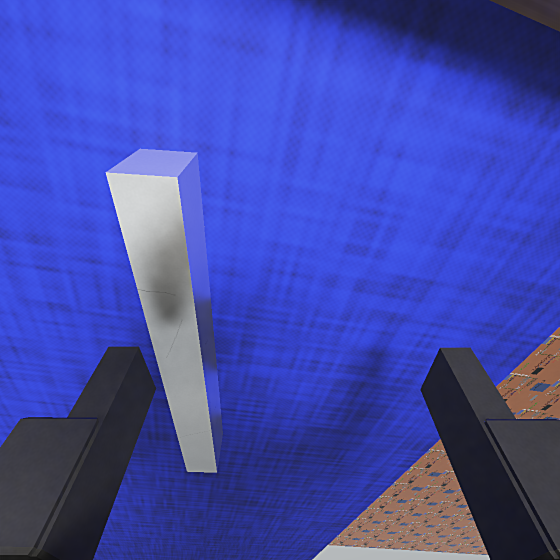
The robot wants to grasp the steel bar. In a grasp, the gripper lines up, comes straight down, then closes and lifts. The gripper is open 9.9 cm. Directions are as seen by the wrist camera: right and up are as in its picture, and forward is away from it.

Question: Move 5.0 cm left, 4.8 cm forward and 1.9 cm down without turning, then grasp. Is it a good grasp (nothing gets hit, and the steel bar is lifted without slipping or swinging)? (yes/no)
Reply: yes

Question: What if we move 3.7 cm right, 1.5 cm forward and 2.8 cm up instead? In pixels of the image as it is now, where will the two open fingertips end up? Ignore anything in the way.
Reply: [257, 286] and [502, 286]

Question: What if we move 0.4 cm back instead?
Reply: [144, 370] and [434, 371]

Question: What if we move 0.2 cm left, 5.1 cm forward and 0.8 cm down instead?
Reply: [186, 354] and [376, 355]
